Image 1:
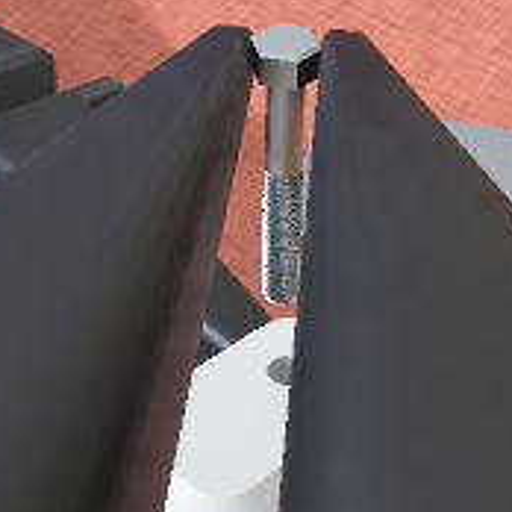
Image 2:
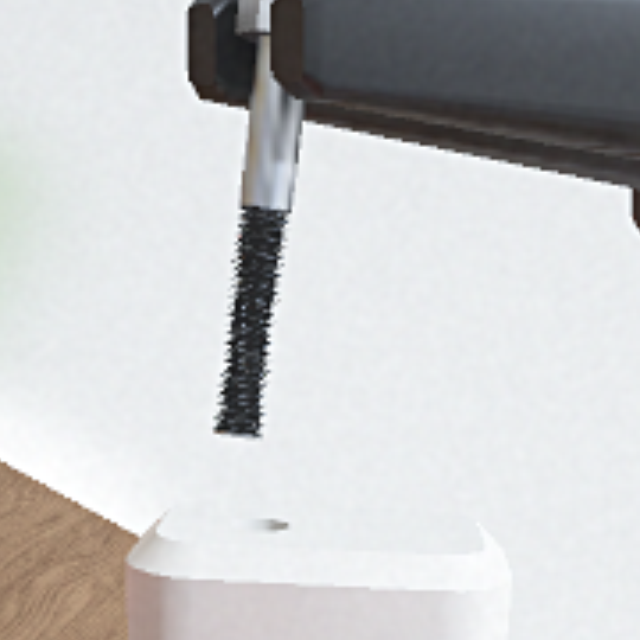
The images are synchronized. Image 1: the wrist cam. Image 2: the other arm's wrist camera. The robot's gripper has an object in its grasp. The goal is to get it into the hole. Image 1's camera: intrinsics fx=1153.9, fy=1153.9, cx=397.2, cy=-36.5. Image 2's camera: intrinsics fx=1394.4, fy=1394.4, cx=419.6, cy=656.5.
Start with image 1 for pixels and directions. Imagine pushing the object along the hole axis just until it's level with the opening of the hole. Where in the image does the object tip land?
(278, 350)
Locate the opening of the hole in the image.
(289, 370)
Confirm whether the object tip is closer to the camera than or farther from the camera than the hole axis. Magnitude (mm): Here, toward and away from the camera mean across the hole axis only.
farther, 3 mm
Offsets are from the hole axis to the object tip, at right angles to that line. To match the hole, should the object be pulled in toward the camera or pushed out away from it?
Pulled in
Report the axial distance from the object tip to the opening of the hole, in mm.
7 mm
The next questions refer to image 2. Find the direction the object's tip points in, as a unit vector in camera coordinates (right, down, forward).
[-0.15, 0.97, 0.21]
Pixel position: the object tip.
(237, 435)
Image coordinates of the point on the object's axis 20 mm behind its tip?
(270, 160)
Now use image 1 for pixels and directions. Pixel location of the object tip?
(280, 292)
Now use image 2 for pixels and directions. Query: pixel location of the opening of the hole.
(259, 524)
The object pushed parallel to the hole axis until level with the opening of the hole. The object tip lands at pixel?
(235, 532)
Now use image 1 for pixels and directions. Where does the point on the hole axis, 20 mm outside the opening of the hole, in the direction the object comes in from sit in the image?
(294, 207)
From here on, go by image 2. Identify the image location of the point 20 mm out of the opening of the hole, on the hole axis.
(266, 263)
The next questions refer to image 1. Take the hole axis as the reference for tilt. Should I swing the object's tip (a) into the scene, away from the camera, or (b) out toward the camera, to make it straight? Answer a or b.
b
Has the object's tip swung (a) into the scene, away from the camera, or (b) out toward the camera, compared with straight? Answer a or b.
a
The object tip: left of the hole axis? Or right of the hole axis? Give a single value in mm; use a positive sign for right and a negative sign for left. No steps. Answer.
-1
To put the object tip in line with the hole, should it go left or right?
right
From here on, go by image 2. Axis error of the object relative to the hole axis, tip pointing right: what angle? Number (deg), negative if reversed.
-6
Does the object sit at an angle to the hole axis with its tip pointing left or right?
left
